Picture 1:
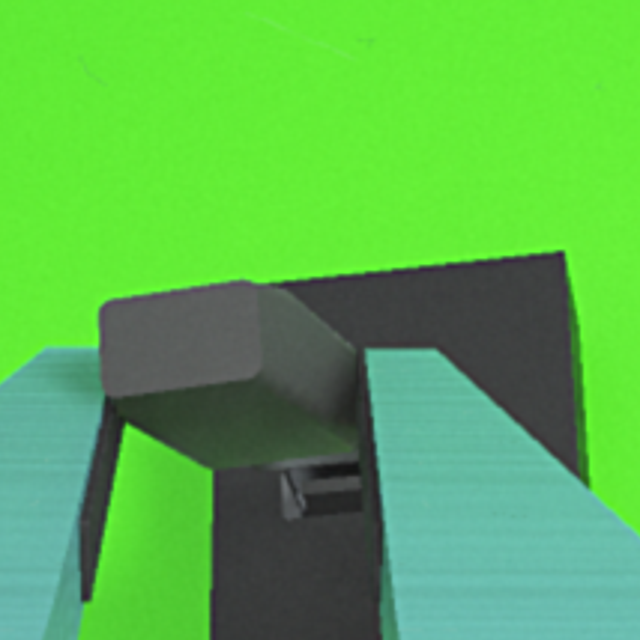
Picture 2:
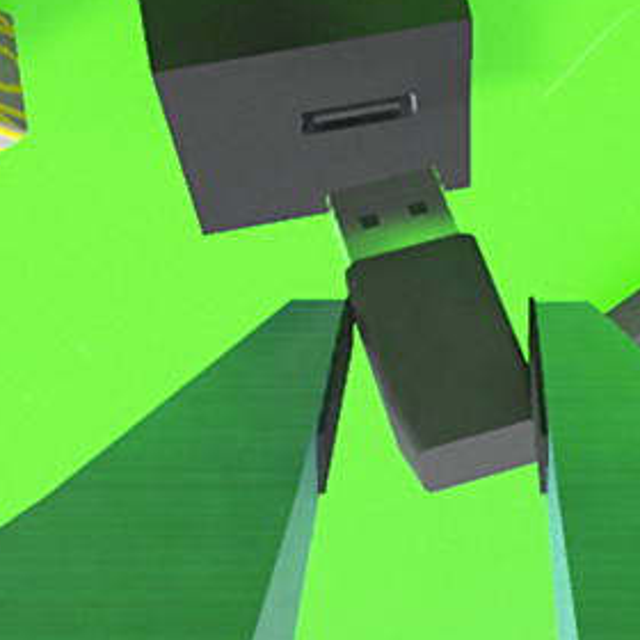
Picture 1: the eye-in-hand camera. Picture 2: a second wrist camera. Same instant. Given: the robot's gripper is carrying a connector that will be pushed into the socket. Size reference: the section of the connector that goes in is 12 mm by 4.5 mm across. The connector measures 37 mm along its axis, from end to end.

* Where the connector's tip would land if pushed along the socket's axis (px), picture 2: (364,111)
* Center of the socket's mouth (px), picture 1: (351,487)
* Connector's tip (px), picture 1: (321,438)
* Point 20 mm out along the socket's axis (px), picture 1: (307,373)
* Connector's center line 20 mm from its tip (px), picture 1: (250,388)
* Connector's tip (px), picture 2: (382,192)
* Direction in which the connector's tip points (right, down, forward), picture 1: [0.25, 0.18, 0.95]
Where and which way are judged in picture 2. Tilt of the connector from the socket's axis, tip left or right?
Left
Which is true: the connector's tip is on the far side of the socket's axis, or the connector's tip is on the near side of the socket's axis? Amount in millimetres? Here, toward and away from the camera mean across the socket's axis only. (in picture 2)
Near side, 0.5 mm
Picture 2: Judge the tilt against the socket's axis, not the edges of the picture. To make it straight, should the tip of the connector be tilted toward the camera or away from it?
The tip should be tilted 17° toward the camera.
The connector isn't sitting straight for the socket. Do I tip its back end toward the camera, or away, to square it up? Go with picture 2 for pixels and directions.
Away
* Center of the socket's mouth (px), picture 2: (358,114)
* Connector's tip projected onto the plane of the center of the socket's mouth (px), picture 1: (343,493)
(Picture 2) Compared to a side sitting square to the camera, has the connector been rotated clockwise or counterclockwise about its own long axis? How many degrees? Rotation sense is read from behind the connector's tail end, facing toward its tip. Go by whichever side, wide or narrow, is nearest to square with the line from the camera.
Clockwise, 8°
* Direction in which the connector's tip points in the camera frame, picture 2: [-0.31, -0.75, 0.58]
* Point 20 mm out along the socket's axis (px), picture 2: (392,278)
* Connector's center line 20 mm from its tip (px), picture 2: (433,328)
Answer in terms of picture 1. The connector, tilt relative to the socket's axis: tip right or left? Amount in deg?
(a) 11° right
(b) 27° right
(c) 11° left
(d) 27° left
a
